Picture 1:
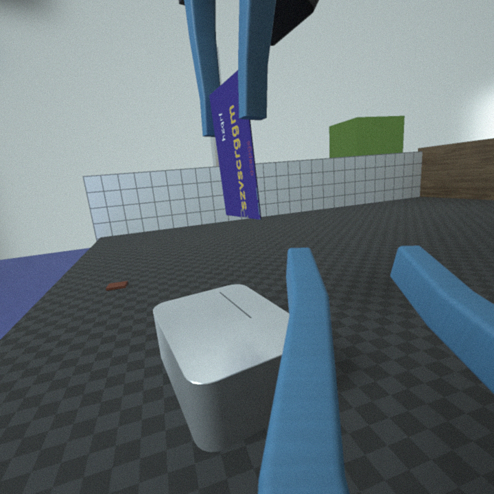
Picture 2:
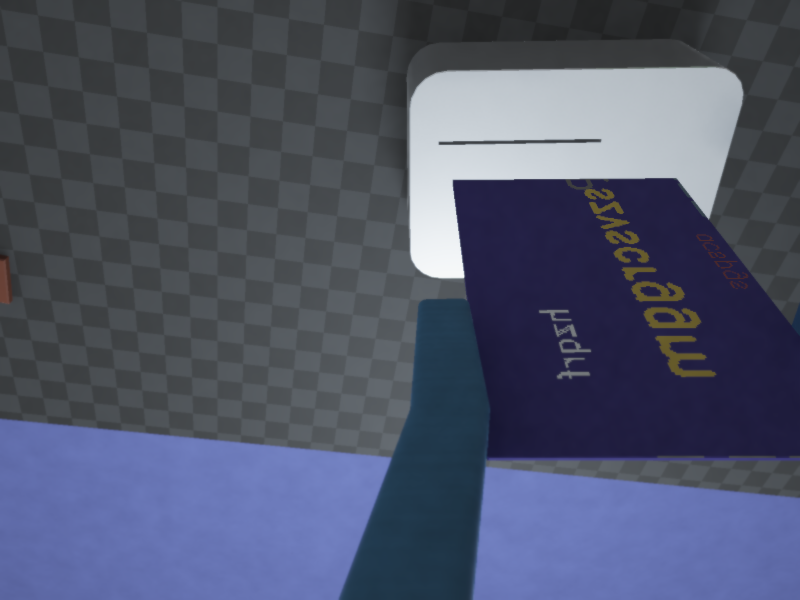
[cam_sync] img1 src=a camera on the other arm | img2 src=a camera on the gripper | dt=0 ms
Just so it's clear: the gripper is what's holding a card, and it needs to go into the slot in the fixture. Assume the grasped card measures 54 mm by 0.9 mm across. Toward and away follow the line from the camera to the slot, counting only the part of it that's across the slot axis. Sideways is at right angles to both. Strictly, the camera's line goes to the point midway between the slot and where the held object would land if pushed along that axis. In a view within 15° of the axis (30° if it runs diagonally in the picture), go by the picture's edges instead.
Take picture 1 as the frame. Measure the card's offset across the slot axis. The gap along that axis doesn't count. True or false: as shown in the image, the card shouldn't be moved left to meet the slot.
False

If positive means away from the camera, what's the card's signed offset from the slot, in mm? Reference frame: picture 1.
+6 mm

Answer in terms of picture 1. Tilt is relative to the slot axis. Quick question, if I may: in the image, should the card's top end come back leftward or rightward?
It should come back 2° rightward.
